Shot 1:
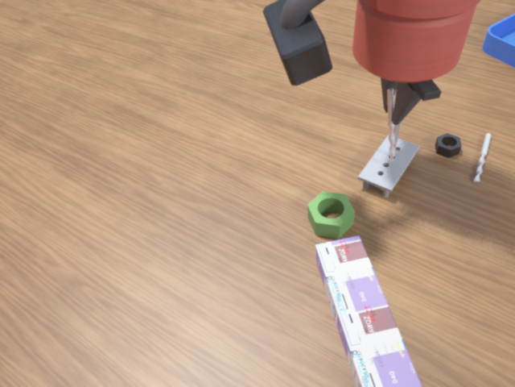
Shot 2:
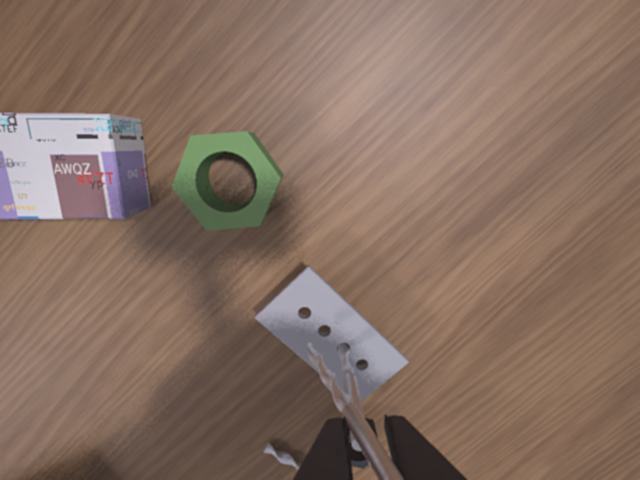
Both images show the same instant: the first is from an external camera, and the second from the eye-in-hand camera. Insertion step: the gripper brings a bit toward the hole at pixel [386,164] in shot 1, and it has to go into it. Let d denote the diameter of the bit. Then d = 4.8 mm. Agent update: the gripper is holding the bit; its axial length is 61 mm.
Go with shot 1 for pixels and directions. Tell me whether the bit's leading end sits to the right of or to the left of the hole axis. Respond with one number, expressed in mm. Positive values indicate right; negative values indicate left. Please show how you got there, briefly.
Leading end at x=391, y=161, hole at x=386, y=164
Gap along the axis ≈ 8.9 mm
Pushed straight in, it lands at x=390, y=169
Its miss has a component of 4.8 px right
Scale that way ≈ 1.24 px/mm
Offset = 4.8 / 1.24 = 3.9 mm
Final answer: 3.9

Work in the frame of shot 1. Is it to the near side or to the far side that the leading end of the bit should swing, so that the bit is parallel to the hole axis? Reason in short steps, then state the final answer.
If it were straight, the bit would be seen about 45° from end-on
It's seen about 61° from end-on
Its rear end leans 61 - 45 = 16° to the far side, so its leading end points to the near side
Final answer: far side

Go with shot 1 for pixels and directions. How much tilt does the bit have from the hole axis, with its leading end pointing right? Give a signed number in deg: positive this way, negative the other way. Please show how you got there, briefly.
Leading end at x=391, y=161
50 mm back along its center line: x=390, y=103
If it were straight, that would be at x=400, y=113
The difference has a component of 11.2 px left
At about 1.39 px/mm, that's 11.2 / 1.39 = 8.1 mm
Its rear end leans asin(8.1 / 50) = 9° that way, so its leading end points right
Final answer: 9

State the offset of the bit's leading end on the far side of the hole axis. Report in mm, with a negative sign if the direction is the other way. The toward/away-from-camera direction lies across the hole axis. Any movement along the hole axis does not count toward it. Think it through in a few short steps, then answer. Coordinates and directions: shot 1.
Shot 1: leading end at x=391, y=161, hole at x=386, y=164
Shot 2: leading end at x=310, y=347, hole at x=324, y=330
Let g be the gap along the axis, d the offset away from shot 1's camera, and s the offset to the right in shot 1
s ≈ 3.9 mm
In shot 1 it looks 3.4 mm out along the axis: 0.71 g + 0.71 d - 0.01 s = 3.4
In shot 2 it looks -5.6 mm across the axis (right is positive): 0.84 d - 0.54 s = -5.6
Solving: g = 9.0 mm, d = -4.2 mm
Final answer: -4.2
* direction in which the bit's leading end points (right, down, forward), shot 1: [0.17, 0.84, 0.52]
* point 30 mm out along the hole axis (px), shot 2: x=329, y=381
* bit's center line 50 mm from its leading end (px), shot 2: x=377, y=456
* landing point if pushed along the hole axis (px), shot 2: x=310, y=334

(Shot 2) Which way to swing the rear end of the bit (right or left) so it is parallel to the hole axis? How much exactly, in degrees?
left, 18°

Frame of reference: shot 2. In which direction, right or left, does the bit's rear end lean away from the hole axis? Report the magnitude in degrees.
right, 18°
